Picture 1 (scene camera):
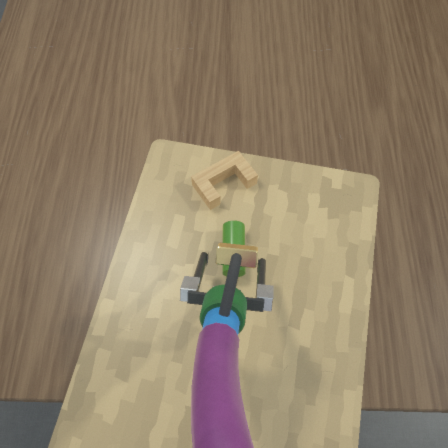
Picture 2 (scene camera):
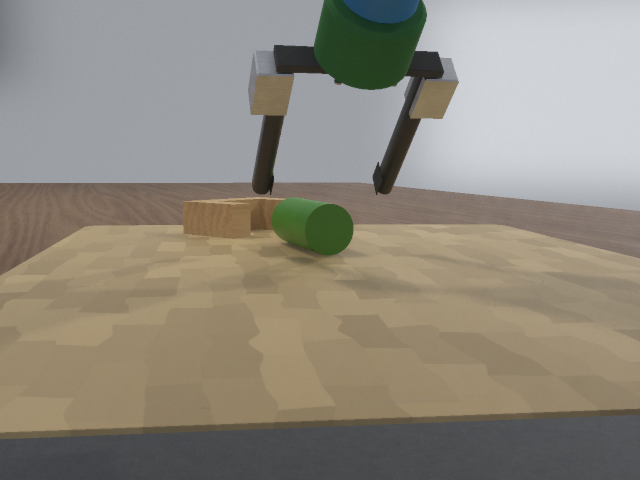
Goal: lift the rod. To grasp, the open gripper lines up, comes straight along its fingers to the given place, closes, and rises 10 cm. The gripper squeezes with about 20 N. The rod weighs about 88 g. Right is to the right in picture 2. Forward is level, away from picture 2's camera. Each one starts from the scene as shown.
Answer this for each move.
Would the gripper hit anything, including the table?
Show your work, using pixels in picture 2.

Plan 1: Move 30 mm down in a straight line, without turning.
Path of the gripper's tip: (322, 185) to (322, 226)
Height above the table: 50 mm to 20 mm
Nothing is in the way.
Answer: No

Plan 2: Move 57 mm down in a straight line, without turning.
Path of the gripper's tip: (322, 185) to (322, 262)
Height above the table: 50 mm to -7 mm
After 44 mm, a finger hits the table at (270, 255).
Answer: Yes

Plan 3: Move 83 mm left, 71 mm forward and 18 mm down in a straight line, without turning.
Path of the gripper's tip: (322, 185) to (222, 203)
Height above the table: 50 mm to 32 mm
After 55 mm, a finger hits the rod at (320, 203).
Answer: Yes

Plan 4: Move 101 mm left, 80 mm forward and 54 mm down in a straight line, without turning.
Path of the gripper's tip: (322, 185) to (202, 244)
Height above the table: 50 mm to -3 mm
After 42 mm, a finger hits the rod at (334, 213).
Answer: Yes
